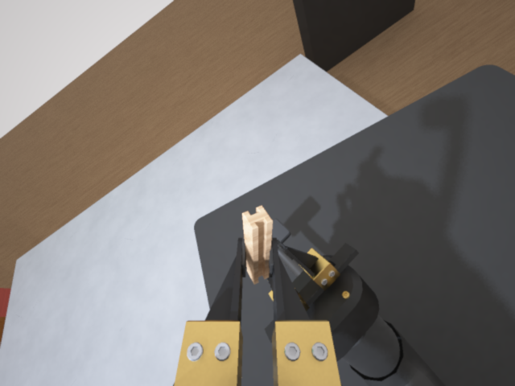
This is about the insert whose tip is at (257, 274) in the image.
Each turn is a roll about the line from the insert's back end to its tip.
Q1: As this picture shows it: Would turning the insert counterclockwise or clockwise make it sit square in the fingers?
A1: clockwise

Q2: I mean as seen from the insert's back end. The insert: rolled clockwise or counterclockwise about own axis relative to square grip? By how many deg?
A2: 27 degrees counterclockwise
